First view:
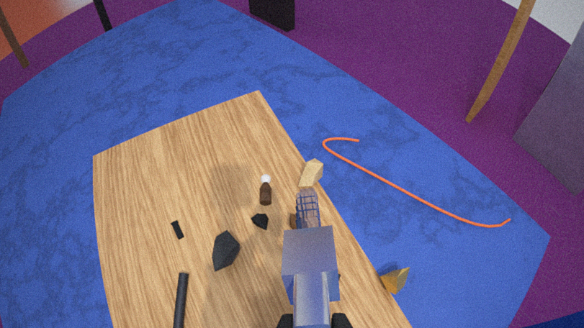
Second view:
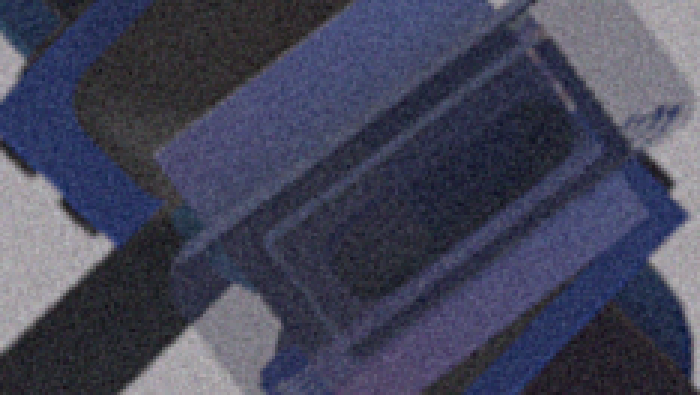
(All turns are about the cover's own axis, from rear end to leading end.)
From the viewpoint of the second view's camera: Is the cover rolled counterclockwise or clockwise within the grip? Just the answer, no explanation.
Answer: clockwise
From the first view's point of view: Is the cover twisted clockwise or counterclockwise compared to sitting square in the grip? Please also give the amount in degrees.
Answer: counterclockwise, 8°
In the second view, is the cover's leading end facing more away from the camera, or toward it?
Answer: toward
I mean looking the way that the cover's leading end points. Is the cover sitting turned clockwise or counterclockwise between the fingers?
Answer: counterclockwise
